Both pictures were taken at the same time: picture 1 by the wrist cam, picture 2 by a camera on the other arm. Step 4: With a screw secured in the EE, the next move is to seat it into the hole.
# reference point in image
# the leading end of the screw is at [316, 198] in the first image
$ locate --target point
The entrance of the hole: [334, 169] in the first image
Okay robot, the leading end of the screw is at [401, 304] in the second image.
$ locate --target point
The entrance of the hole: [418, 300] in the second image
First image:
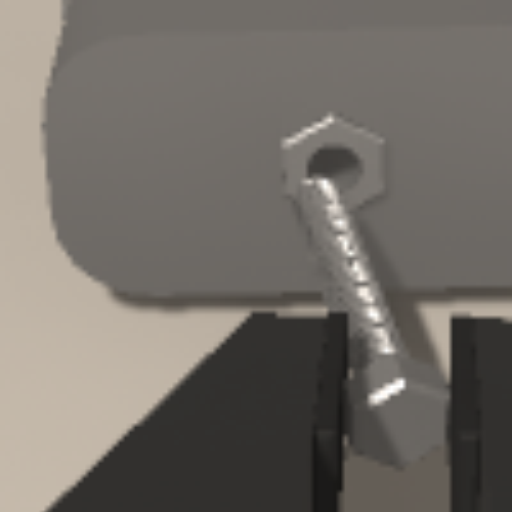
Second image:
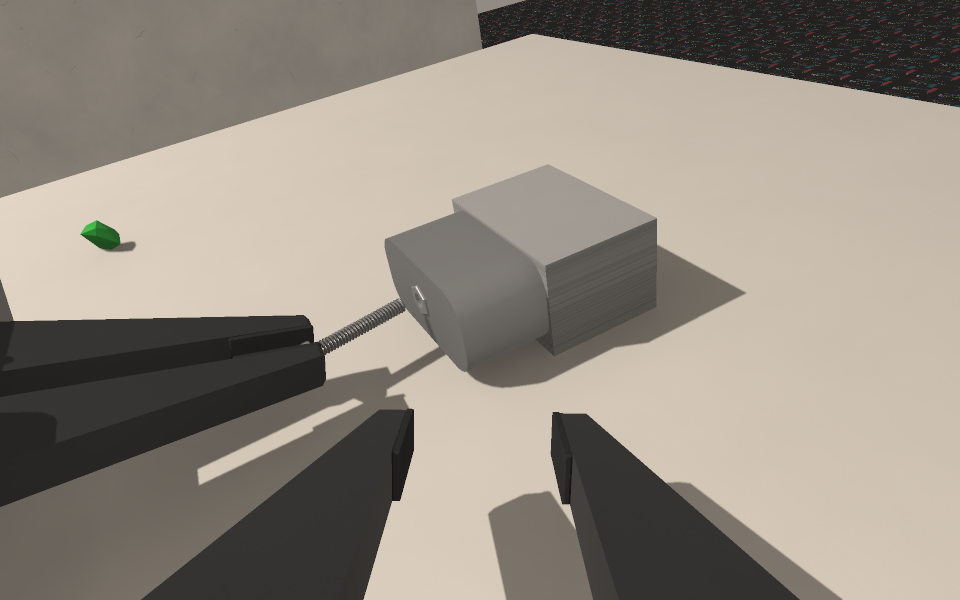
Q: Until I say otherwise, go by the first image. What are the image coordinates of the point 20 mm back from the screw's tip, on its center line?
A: [352, 294]

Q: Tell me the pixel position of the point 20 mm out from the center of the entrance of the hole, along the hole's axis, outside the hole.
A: [339, 261]

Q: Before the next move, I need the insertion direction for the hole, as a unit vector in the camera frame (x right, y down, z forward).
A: [-0.06, -0.40, 0.91]

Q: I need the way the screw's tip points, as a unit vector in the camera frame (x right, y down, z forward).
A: [-0.23, -0.40, 0.89]

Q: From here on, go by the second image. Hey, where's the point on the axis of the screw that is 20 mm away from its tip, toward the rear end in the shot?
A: [356, 329]

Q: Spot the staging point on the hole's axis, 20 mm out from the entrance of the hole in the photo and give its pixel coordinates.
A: [370, 320]

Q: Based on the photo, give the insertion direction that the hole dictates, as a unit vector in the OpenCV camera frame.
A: [0.86, -0.37, 0.34]

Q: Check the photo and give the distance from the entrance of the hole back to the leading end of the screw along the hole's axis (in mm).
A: 6

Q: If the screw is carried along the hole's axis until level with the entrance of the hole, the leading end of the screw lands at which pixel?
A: [416, 298]

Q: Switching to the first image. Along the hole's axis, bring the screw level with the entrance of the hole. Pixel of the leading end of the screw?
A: [315, 170]

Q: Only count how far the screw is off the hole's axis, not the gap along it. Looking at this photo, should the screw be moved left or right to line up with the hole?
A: It should be moved right.

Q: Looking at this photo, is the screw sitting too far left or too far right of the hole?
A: It's sitting too far left.

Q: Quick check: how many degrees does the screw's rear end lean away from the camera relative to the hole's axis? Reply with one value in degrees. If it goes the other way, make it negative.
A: 0.8

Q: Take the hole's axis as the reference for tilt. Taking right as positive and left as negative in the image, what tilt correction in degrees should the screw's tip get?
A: 9.6°

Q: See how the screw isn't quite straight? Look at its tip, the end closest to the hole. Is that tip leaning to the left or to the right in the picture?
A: Left
